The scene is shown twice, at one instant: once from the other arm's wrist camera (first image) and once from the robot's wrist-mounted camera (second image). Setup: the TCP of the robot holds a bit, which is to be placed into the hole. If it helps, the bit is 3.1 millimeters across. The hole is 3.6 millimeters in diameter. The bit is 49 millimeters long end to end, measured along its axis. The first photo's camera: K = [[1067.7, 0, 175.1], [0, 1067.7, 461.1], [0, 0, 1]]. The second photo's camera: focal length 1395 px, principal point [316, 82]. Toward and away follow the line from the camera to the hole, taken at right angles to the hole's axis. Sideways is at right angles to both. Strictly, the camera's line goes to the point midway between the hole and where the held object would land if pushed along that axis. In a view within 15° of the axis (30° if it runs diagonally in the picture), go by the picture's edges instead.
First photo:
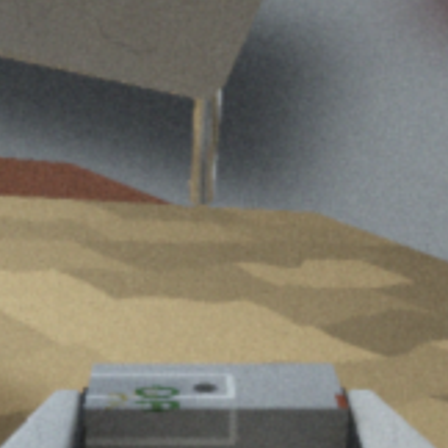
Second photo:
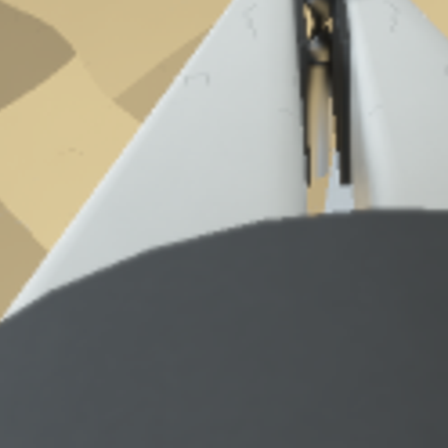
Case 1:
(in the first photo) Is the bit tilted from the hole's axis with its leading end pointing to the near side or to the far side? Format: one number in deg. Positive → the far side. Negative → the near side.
16

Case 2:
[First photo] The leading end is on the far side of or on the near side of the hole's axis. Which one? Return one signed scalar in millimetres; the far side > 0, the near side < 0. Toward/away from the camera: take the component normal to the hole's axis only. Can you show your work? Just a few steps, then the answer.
The first photo: leading end at [201, 201], hole at [205, 388]
The second photo: leading end at [316, 169], hole at [383, 261]
Let g be the gap along the axis, d the offset away from the first photo's camera, and s the offset to the right in the first photo
s ≈ -0.9 mm
In the first photo it looks 23.6 mm out along the axis: 0.93 g + 0.37 d = 23.6
In the second photo it looks -2.5 mm across the axis (right is positive): -0.86 d + 0.51 s = -2.5
Solving: g = 24.4 mm, d = 2.4 mm
=> 2.4

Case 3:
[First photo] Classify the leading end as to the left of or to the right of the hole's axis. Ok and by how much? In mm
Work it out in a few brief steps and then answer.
Leading end at [201, 201], hole at [205, 388]
Gap along the axis ≈ 24.4 mm
Pushed straight in, it lands at [199, 381]
Its miss has a component of 6.3 px left
Scale that way ≈ 7.37 px/mm
Offset = 6.3 / 7.37 = 0.9 mm
=> left, 0.9 mm
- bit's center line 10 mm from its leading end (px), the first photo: [206, 126]
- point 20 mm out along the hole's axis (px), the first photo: [207, 240]
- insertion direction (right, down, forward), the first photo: [0.00, 0.90, 0.43]
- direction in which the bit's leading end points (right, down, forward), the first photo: [-0.04, 0.75, 0.66]
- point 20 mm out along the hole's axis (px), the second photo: [345, 182]
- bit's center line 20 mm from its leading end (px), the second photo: [317, 66]
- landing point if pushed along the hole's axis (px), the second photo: [365, 266]
